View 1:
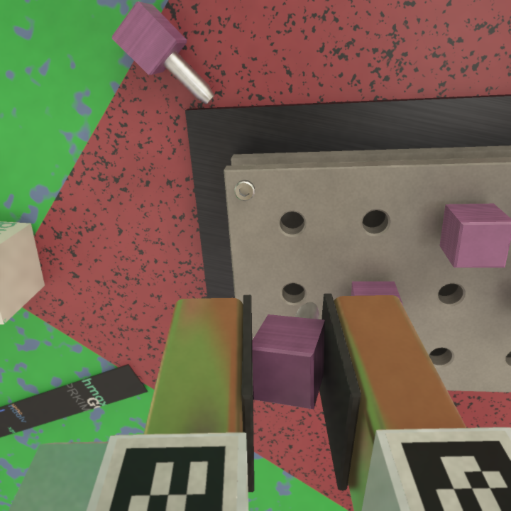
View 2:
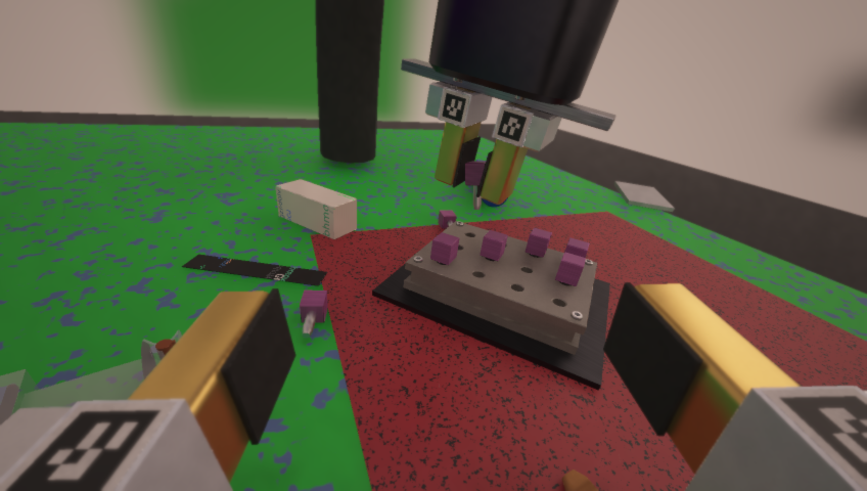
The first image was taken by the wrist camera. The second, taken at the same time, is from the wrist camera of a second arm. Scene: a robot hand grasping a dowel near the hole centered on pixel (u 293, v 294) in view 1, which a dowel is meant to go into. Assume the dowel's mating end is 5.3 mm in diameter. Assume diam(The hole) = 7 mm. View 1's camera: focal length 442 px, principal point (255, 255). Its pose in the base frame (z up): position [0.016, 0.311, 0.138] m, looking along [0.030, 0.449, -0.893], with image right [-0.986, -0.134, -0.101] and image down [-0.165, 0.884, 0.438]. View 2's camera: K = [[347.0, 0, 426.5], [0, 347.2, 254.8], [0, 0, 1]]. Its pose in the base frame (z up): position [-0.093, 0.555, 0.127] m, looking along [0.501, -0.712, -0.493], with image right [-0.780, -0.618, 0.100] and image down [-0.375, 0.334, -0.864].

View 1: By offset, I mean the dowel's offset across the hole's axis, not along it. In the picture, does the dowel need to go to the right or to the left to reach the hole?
It needs to go to the left.

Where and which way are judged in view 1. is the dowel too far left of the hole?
no

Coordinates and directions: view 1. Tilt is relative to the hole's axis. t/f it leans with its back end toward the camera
true

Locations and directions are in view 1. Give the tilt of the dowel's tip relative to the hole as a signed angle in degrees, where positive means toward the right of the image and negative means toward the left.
+11.5°

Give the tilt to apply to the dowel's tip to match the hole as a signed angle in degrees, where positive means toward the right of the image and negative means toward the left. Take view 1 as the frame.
-11.5°

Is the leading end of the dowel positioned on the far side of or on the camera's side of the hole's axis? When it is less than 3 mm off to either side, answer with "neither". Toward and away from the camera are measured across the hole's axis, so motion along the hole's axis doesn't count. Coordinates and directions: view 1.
camera's side

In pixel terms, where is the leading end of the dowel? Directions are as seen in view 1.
(310, 308)

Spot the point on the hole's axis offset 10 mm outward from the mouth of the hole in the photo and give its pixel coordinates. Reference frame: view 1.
(292, 312)

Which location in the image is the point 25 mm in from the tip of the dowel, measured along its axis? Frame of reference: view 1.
(286, 366)

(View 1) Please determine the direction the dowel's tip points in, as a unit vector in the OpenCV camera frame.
[0.30, -0.33, 0.89]

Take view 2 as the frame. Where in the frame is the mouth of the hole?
(457, 247)

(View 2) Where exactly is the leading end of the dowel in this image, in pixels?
(477, 209)

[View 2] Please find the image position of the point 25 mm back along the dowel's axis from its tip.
(477, 168)

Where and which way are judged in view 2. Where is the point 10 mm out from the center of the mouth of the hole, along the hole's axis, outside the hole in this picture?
(460, 233)

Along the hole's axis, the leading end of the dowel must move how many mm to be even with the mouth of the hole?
25 mm

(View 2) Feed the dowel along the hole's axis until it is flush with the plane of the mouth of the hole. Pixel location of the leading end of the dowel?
(470, 243)

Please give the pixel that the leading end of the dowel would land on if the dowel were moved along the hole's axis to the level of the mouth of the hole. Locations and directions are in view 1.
(309, 262)

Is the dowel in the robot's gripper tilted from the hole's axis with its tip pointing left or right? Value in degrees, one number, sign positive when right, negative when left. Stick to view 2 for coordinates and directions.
+9.0

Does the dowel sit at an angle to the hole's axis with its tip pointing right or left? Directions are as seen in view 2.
right
